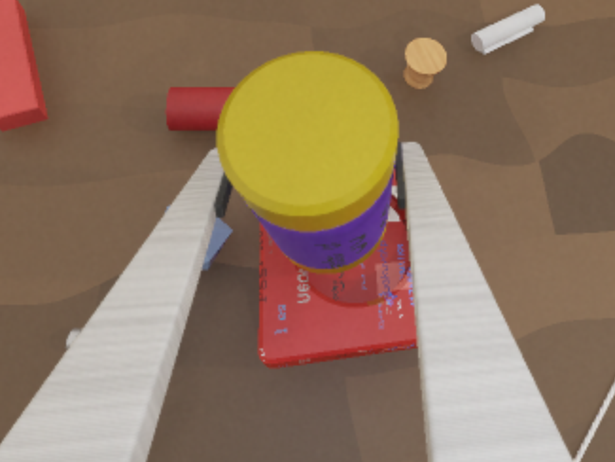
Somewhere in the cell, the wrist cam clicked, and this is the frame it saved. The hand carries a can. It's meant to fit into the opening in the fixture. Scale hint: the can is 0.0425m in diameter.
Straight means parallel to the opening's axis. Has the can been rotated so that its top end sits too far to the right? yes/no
no
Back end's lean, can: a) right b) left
b
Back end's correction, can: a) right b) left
a
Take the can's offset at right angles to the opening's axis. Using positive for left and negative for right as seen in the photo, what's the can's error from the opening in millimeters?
+12 mm
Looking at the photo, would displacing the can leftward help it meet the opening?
No
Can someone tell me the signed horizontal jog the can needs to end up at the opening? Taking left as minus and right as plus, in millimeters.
+12 mm
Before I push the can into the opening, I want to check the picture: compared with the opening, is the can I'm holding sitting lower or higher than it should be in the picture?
higher
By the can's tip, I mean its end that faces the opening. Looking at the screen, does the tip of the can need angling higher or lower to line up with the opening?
Lower
